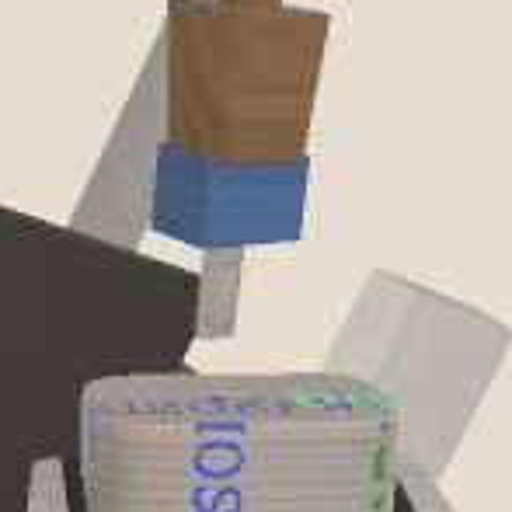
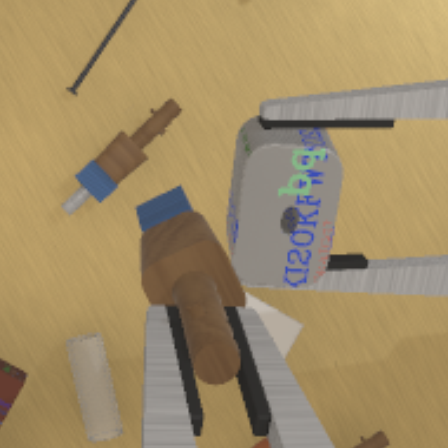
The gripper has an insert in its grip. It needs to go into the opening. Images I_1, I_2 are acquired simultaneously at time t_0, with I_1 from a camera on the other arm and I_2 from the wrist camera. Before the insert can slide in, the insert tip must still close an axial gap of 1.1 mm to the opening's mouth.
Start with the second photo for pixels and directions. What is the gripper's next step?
Swing the insert's tail end 6° left and 2° to the far side, pivoting on its tip. Turn it 30° clockwise, as seen from its tail end. Move the insert 25.8 mm right and 9.6 mm to the far side. Then guide it straight in.
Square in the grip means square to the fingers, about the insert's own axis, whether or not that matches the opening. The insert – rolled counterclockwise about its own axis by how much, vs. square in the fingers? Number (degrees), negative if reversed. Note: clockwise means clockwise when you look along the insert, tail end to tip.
29
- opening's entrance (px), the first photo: [235, 398]
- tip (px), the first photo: [214, 335]
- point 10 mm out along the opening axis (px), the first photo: [238, 310]
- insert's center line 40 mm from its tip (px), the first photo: [247, 23]
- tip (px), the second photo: [166, 205]
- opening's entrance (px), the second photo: [289, 221]
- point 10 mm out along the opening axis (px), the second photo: [295, 242]
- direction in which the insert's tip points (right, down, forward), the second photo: [0.02, -0.31, 0.95]
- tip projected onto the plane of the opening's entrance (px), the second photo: [166, 203]
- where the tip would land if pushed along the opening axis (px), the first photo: [213, 344]
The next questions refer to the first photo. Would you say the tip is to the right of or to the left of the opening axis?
left
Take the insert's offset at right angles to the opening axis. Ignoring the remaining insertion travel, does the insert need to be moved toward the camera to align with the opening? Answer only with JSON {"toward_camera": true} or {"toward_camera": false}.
{"toward_camera": true}
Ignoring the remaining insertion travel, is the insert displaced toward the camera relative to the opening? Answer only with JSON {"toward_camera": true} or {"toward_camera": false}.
{"toward_camera": false}
